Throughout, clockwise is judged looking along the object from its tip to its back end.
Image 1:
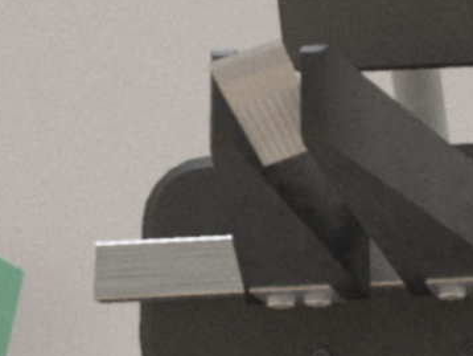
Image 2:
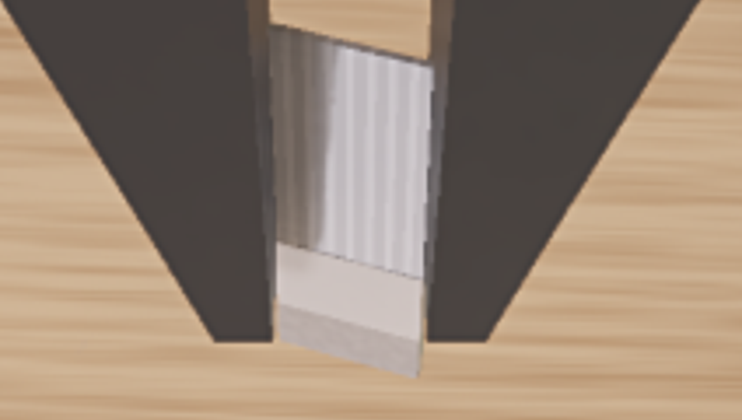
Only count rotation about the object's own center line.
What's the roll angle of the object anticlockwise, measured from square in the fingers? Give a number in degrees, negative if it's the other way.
20
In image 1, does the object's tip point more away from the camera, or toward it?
Toward
